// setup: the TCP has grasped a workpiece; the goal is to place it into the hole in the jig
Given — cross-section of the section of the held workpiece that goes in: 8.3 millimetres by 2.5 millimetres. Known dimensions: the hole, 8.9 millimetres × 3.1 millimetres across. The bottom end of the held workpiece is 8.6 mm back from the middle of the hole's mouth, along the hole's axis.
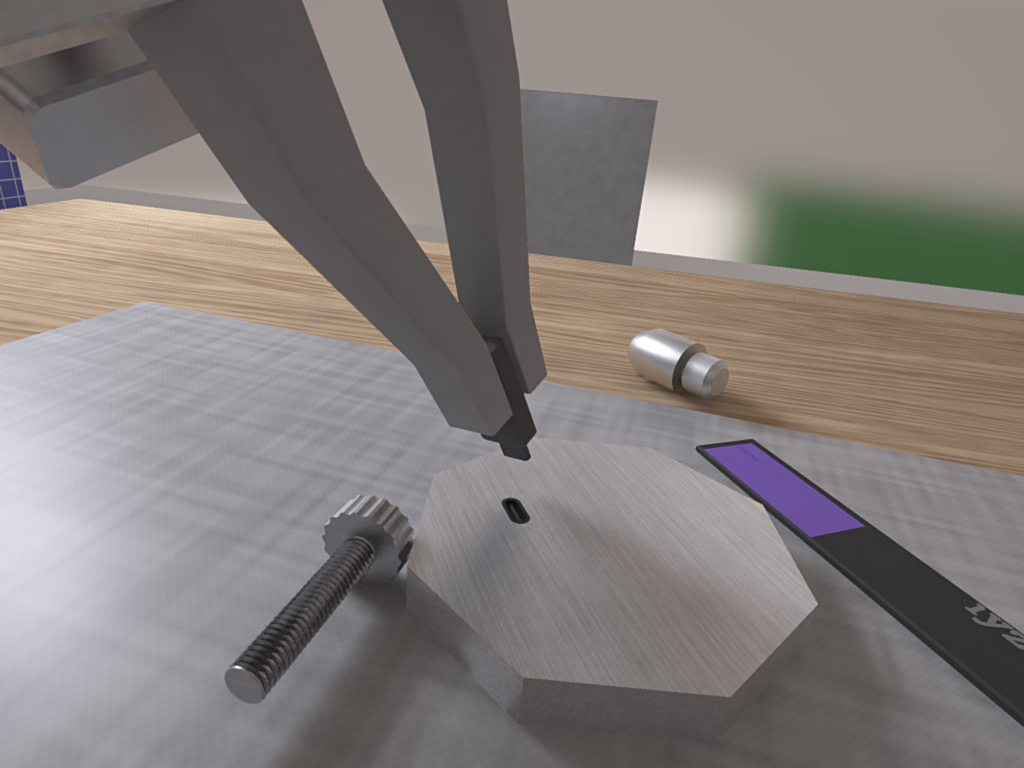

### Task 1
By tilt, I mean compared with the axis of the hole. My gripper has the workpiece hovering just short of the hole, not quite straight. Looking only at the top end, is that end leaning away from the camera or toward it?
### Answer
Toward the camera.

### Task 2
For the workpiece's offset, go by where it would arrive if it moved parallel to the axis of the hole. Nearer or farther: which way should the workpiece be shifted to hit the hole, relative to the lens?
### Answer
Nearer

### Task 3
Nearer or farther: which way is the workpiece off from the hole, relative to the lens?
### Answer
Farther

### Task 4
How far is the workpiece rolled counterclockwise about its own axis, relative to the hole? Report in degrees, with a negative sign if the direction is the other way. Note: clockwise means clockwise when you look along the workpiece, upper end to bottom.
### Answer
+34

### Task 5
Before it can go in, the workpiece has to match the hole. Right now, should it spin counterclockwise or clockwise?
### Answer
clockwise
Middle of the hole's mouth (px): (515, 510)
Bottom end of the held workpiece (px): (517, 455)
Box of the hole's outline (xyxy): [505, 499, 526, 521]
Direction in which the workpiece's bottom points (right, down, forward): [0.28, 0.79, 0.54]
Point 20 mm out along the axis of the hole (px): (522, 437)
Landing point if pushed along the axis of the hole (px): (514, 484)
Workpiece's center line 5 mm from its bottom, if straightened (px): (519, 438)
